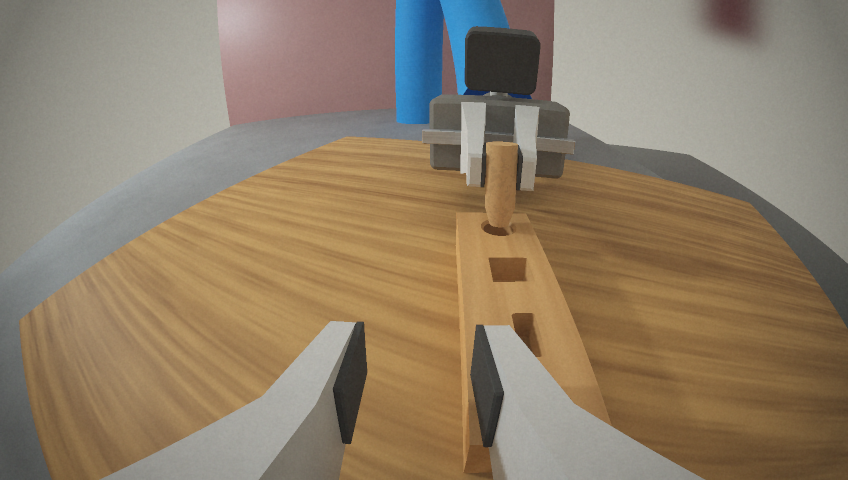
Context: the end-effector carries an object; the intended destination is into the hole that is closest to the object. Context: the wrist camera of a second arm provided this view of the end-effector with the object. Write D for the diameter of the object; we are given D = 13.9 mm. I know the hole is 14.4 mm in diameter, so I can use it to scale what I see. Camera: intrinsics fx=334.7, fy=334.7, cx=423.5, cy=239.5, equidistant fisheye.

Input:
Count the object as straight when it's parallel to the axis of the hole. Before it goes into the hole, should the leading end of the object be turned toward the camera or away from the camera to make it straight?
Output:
away
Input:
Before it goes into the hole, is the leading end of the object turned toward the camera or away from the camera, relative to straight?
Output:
toward
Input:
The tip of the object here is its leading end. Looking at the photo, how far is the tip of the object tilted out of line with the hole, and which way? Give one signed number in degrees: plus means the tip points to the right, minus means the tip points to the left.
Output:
2°
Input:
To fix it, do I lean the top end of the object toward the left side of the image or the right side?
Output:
Right side
